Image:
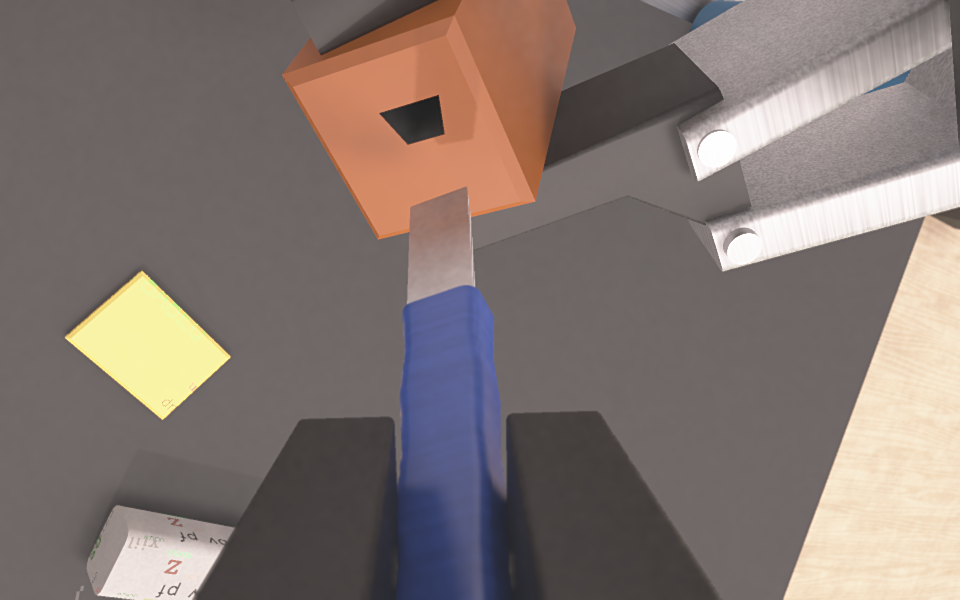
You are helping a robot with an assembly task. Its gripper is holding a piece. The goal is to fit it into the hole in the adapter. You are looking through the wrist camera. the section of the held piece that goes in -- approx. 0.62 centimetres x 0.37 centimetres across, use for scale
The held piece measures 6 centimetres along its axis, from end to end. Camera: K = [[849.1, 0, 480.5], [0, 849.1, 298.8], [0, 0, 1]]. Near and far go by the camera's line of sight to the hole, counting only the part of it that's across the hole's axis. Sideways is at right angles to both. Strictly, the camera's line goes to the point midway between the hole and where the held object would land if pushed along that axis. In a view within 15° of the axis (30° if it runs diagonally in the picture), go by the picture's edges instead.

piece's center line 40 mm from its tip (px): (453, 564)
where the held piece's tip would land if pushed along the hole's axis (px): (462, 164)
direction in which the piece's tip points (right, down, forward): [-0.04, -0.67, 0.74]
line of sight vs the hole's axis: 33 deg
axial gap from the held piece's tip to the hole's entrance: 8 mm
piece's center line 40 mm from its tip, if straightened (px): (319, 554)
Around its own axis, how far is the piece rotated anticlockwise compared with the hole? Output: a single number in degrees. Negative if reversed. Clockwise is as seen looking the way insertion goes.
-1
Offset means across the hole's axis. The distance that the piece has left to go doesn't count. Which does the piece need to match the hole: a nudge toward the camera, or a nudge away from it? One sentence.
It needs a nudge toward the camera.
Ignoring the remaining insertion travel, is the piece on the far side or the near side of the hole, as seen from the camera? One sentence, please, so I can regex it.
It is on the far side.
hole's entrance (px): (417, 122)
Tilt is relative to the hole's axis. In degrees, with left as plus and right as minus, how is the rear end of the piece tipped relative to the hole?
-12°
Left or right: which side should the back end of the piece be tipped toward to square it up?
Left
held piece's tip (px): (445, 209)
